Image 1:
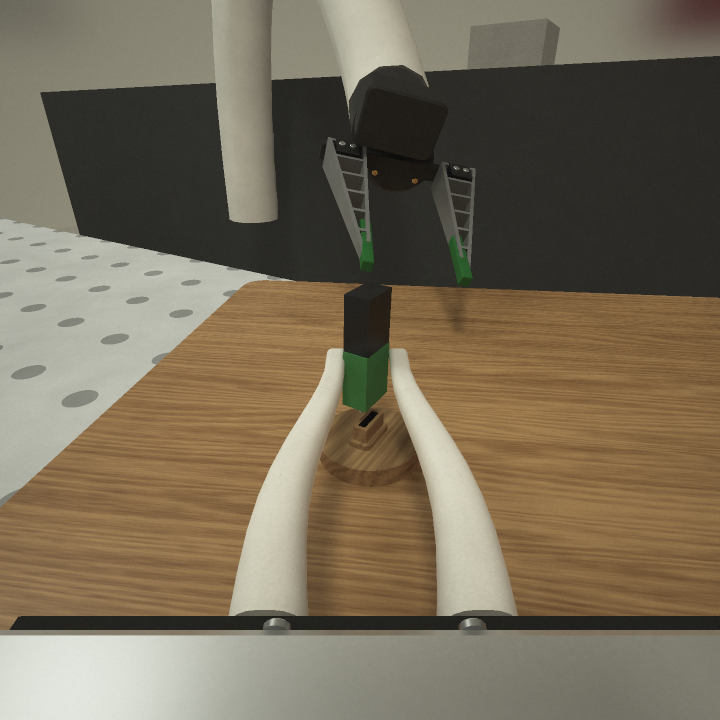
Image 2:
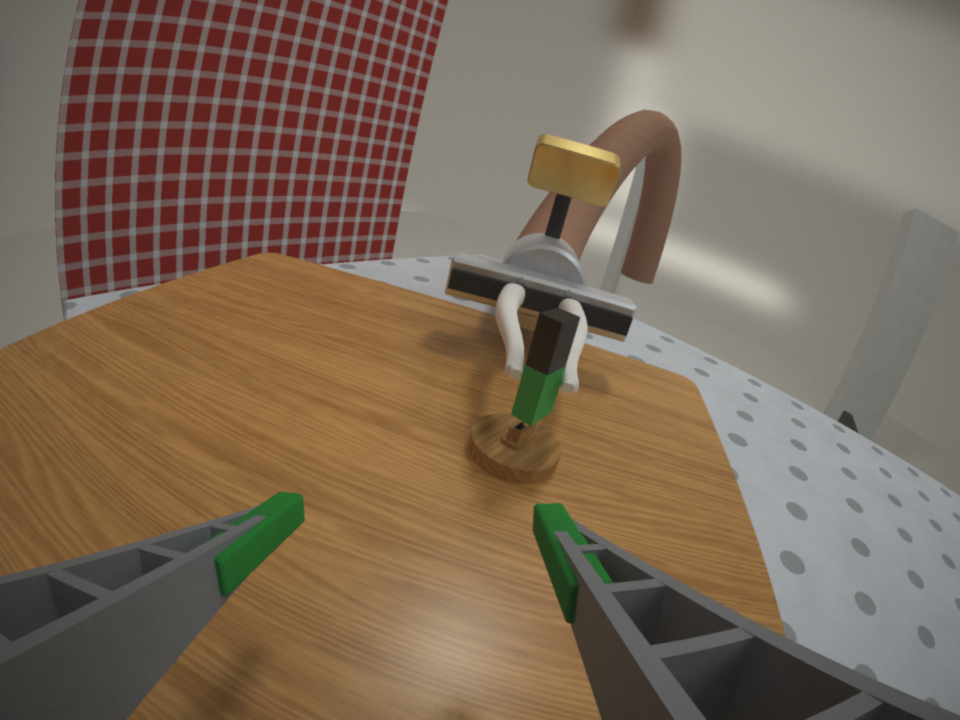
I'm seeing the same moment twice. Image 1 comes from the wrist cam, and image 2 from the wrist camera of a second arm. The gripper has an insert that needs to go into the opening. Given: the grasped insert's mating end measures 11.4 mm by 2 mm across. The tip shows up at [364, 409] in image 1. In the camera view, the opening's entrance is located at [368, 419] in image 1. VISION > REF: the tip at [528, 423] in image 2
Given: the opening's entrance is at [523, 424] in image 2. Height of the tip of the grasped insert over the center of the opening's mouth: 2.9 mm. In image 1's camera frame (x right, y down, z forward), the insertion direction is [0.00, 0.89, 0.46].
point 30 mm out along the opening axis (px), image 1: [369, 359]
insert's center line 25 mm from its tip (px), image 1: [366, 360]
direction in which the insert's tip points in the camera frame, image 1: [-0.02, 0.88, 0.47]
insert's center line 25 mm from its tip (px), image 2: [542, 378]
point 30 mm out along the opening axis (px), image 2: [541, 370]
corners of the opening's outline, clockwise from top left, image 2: [514, 427], [527, 418], [533, 421], [519, 430]
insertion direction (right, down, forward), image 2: [-0.22, 0.88, 0.42]
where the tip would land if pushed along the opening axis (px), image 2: [526, 428]
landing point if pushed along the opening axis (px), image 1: [364, 414]
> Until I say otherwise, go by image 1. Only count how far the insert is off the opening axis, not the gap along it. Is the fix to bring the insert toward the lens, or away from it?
Toward the lens, 4 mm.
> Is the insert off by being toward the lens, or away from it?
Away from the lens, 4 mm.
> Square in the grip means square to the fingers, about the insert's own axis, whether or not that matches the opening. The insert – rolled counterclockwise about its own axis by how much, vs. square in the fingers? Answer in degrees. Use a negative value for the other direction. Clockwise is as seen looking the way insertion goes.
-30.8
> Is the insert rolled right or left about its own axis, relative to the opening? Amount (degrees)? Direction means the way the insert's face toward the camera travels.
1.6° left
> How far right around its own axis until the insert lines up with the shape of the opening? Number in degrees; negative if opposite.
1.6
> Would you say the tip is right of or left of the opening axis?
left
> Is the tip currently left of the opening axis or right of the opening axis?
left
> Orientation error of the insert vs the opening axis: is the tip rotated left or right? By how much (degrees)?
1.3° left
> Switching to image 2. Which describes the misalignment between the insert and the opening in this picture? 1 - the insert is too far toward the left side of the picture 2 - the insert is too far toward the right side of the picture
2
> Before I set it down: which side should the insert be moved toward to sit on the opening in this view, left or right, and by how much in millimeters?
Left, 2 millimeters
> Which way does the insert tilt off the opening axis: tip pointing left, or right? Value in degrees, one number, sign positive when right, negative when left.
1.4
